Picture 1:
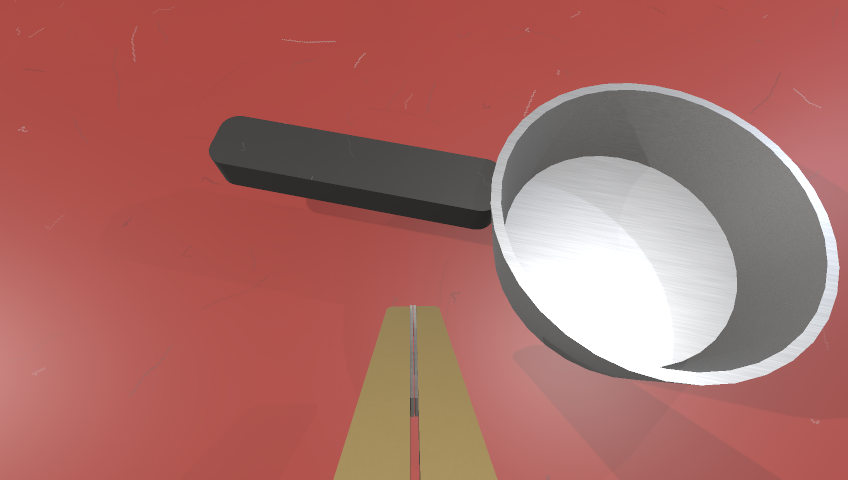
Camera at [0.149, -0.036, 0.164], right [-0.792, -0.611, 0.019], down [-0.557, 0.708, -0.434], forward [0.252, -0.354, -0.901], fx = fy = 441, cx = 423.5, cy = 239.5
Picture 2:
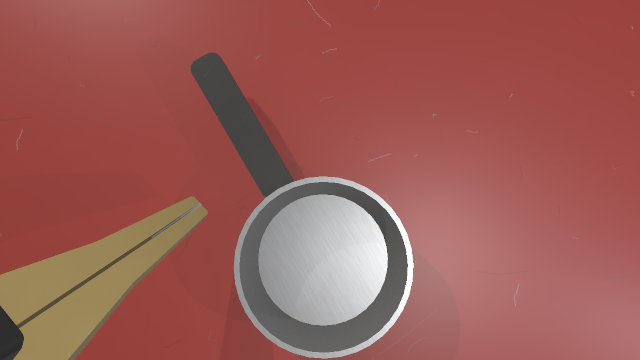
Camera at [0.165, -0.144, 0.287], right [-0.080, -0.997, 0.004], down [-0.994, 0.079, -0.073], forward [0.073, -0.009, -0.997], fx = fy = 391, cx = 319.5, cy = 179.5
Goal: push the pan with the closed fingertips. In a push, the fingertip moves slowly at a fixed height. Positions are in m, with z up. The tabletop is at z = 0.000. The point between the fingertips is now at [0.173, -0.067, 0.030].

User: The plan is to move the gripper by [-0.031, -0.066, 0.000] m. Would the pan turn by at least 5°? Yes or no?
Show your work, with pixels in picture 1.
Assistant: The push goes from [413, 313] to [601, 220].
In picture 1, it goes mostly right.
The center of mass is at [603, 234]. Projected to the push's height, it's at [621, 213].
The push's line passes through the center of mass.
Pushing right, through the center of mass, slides it with almost no turn.
Answer: No

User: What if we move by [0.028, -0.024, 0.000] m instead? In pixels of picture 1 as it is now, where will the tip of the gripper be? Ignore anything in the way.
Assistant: [391, 211]
